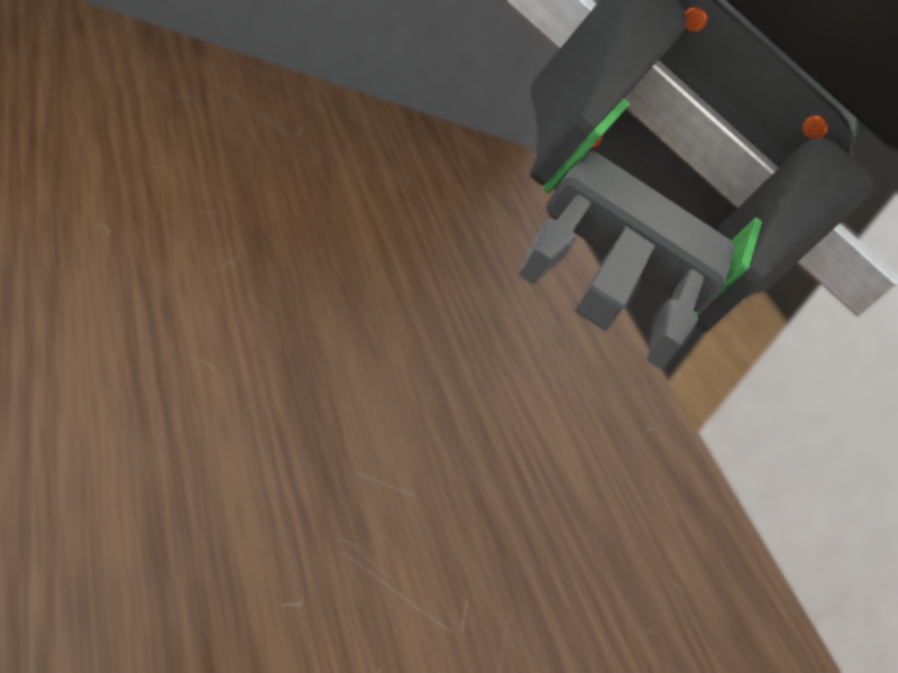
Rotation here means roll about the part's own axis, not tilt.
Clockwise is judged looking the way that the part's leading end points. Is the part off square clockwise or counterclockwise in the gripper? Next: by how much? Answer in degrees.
Clockwise, 9°
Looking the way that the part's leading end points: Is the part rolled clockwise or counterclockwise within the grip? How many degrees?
Clockwise, 9°
